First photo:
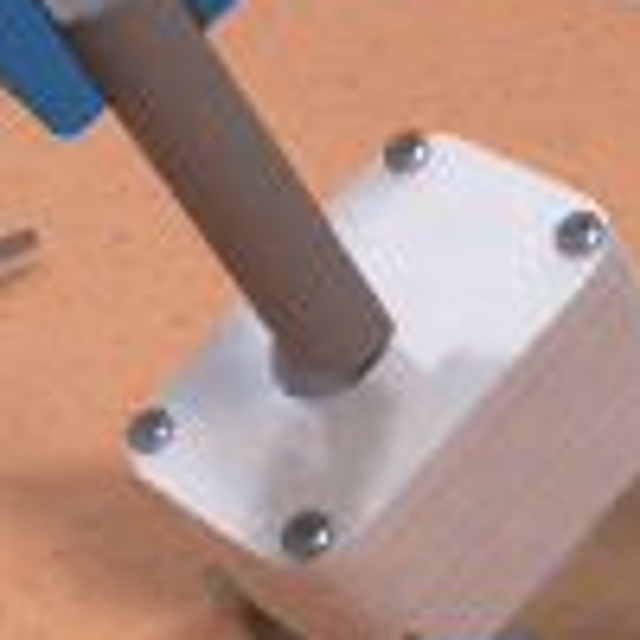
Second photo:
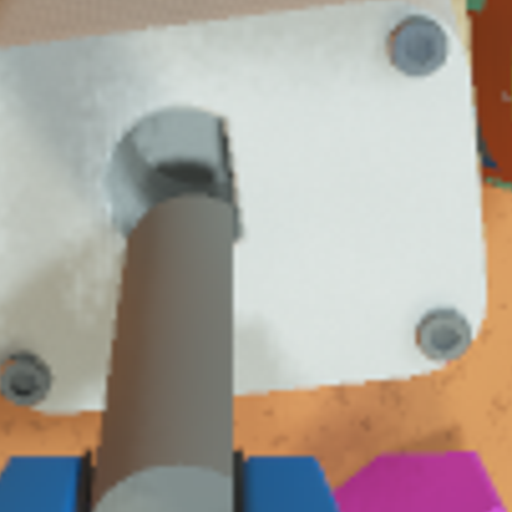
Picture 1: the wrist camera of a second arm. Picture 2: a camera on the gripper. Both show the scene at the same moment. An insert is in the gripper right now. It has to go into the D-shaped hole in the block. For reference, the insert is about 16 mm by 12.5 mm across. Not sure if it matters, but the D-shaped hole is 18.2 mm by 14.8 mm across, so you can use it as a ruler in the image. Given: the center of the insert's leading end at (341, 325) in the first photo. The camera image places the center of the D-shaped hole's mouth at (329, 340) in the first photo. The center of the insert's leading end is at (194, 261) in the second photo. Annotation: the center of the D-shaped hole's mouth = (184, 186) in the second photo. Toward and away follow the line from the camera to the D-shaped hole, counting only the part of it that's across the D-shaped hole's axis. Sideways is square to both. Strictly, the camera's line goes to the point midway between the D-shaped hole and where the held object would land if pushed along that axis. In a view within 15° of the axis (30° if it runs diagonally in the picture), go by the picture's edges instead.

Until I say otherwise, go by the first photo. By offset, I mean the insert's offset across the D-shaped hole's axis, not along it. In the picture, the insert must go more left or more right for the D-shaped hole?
More left
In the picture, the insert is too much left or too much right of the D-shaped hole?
Too much right
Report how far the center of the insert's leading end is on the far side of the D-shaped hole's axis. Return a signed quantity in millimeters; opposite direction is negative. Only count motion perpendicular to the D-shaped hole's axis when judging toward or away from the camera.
-6.5
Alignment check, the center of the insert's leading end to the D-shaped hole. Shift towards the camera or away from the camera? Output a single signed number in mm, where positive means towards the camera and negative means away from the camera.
-6.5
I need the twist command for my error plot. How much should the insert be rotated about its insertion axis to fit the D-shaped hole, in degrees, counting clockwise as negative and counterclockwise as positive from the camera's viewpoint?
8°
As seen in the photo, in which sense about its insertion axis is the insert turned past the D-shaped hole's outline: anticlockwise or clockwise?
clockwise
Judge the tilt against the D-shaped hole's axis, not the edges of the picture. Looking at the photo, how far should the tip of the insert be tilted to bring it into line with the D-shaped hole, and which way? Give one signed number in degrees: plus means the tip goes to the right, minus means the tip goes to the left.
2°
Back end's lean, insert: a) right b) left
a
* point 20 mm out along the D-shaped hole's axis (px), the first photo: (255, 243)
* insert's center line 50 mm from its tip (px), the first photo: (154, 50)
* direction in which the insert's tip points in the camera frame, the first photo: [0.51, 0.54, 0.68]
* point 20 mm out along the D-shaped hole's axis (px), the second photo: (172, 250)
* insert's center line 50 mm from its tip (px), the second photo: (183, 472)
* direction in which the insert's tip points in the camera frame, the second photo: [0.00, -0.50, 0.87]
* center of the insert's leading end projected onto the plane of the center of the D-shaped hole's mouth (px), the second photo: (197, 241)
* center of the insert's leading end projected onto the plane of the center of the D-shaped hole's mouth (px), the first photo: (364, 355)
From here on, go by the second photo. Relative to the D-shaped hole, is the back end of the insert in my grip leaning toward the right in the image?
Yes
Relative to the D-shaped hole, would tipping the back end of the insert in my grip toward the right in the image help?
No
